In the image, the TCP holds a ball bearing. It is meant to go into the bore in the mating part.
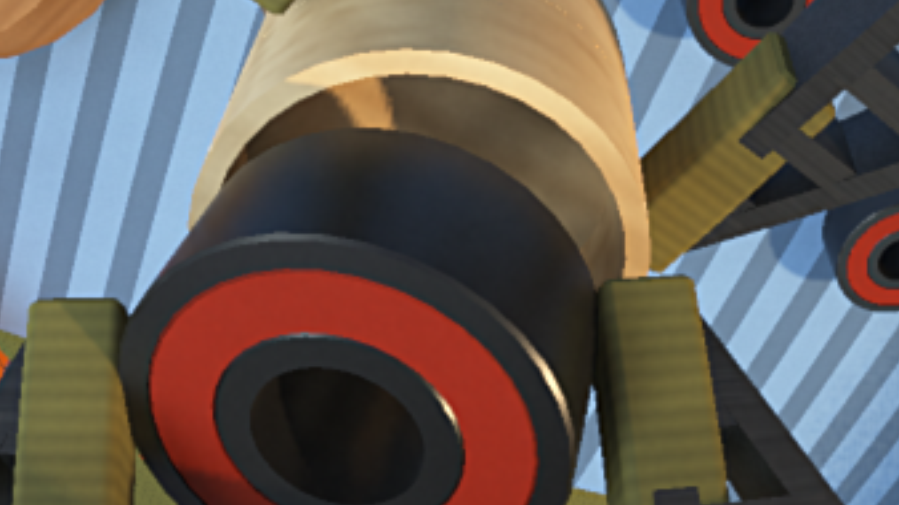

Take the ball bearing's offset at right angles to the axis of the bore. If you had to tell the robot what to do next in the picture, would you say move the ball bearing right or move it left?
I'd say move it right.

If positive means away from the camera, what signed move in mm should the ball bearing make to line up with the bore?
-1.6 mm

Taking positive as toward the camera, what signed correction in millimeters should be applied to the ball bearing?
+1.6 mm

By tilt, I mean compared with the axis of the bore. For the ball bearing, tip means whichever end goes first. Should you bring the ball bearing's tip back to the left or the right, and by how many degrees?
The left, 9°

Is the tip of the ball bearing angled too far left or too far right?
Too far right

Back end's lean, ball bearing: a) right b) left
b
